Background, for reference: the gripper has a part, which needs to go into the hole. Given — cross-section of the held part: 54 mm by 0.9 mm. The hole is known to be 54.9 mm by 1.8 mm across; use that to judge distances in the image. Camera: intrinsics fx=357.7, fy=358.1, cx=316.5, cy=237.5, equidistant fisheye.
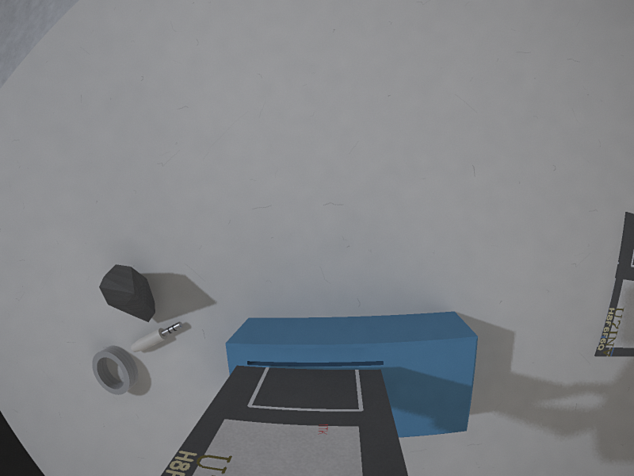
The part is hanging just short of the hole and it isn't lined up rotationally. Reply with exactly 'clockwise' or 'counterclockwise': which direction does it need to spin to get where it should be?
counterclockwise

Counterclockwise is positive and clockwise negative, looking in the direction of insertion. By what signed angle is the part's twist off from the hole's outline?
-2°

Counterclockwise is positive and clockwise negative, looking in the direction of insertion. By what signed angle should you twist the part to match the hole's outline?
+2°

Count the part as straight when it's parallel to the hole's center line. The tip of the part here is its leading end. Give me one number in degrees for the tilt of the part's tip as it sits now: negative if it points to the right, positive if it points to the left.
+2°

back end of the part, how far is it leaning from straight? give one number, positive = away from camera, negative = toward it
-2°

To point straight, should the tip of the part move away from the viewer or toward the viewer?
toward

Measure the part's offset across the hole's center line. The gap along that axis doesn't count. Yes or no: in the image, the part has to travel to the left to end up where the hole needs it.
No

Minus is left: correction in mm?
1.8 mm

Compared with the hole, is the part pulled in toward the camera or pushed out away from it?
Pulled in

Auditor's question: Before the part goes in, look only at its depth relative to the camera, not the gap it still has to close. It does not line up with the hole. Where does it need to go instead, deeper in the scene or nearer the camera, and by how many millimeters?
Deeper in the scene, 1.9 mm
